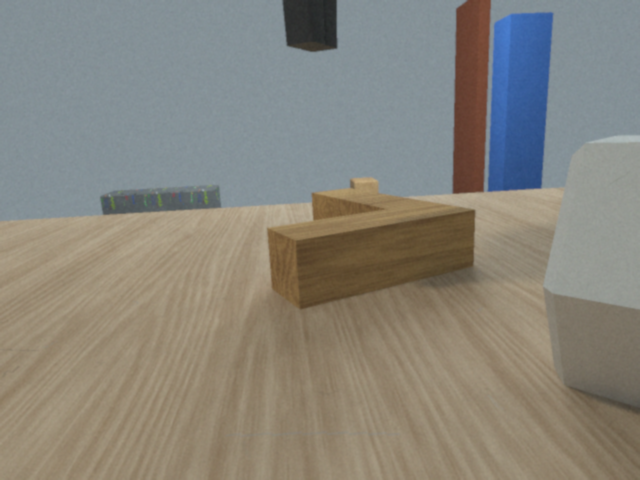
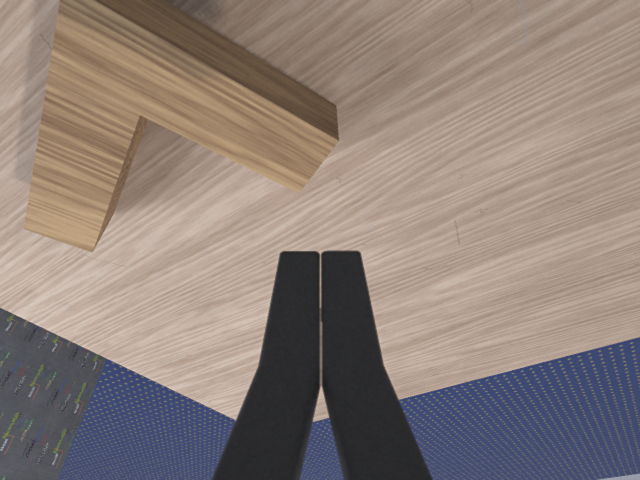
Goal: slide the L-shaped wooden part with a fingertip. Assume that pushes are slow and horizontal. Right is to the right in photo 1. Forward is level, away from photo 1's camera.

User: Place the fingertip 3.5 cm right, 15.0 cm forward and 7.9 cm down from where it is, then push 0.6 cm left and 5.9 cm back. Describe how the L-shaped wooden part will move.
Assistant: It slides, and turns counterclockwise by about 15° (seen from above).
